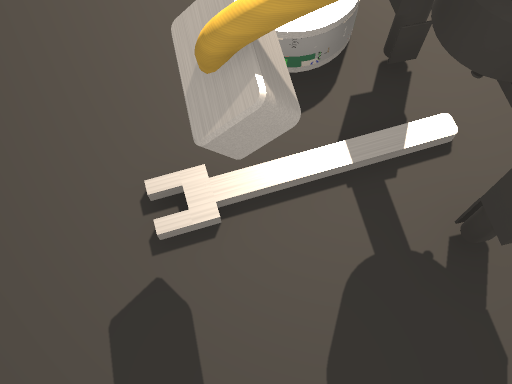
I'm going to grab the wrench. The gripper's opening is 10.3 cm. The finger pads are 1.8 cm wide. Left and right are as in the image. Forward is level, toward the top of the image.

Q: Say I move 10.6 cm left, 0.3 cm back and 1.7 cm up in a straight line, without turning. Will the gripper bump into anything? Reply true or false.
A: true
